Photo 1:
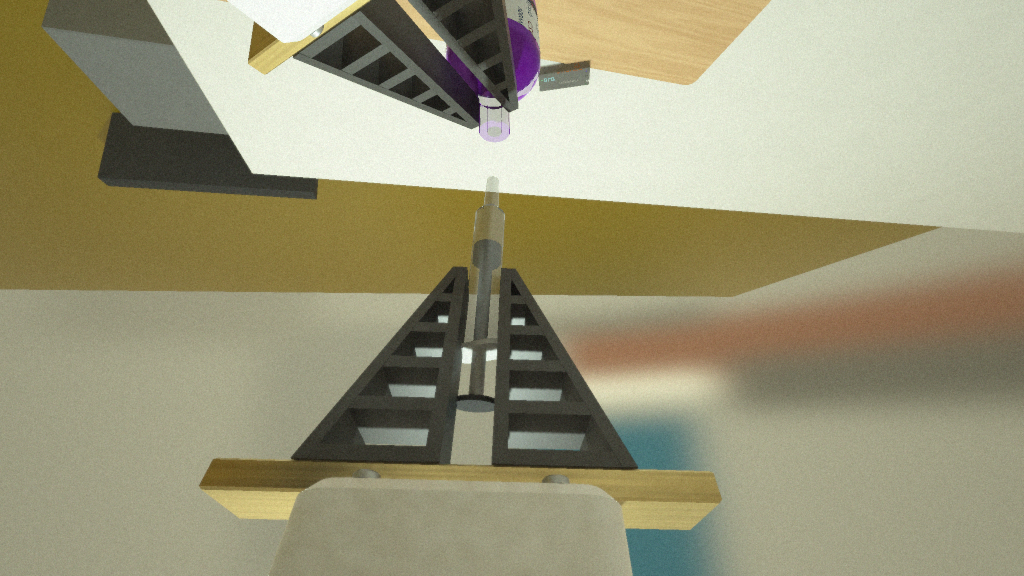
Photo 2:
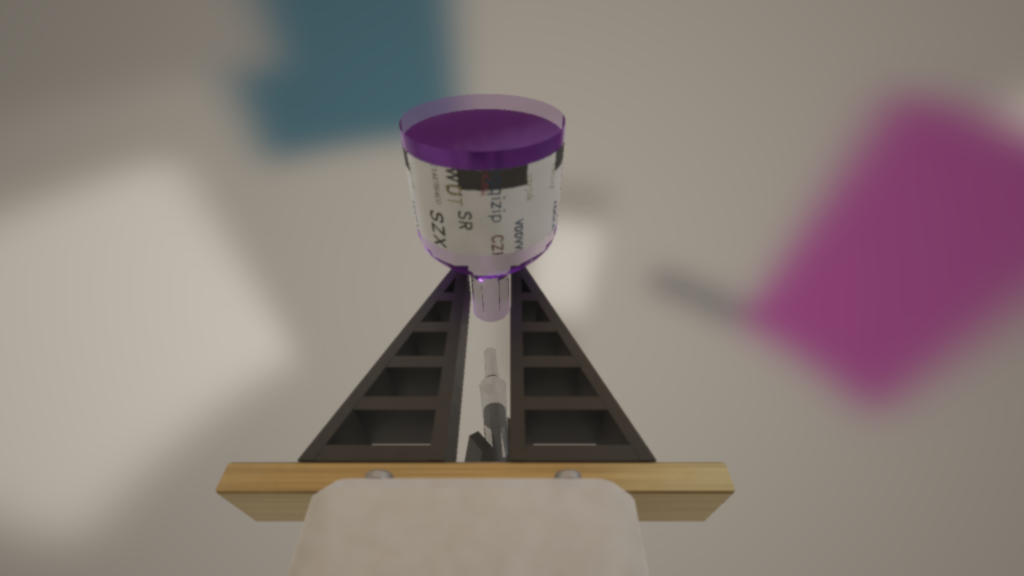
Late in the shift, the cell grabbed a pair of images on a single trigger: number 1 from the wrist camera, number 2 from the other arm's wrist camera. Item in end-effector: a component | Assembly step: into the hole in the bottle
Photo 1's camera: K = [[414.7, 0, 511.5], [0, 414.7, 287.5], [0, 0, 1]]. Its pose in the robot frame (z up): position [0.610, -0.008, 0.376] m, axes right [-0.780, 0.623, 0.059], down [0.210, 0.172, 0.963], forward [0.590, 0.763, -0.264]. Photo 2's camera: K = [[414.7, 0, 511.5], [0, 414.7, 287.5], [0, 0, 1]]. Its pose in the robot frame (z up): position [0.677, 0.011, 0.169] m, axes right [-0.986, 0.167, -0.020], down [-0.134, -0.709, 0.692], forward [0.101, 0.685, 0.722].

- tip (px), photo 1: x=493, y=180
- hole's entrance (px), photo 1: x=494, y=131
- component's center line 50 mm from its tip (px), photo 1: x=483, y=297
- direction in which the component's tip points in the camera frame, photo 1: [0.03, -0.86, 0.51]
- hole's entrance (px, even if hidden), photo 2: x=491, y=309
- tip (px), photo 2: x=490, y=351
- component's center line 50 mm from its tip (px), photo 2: x=496, y=442
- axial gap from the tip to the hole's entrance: 21.7 mm
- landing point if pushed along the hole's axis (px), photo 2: x=487, y=308
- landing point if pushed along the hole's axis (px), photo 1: x=492, y=133

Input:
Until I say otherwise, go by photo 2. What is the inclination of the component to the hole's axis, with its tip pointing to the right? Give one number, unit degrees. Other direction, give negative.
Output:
-1

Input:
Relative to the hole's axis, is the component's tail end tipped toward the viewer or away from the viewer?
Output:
toward

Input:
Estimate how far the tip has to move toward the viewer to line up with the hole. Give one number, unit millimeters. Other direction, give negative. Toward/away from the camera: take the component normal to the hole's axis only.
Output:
0.4

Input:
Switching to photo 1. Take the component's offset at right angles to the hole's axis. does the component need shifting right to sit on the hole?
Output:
yes
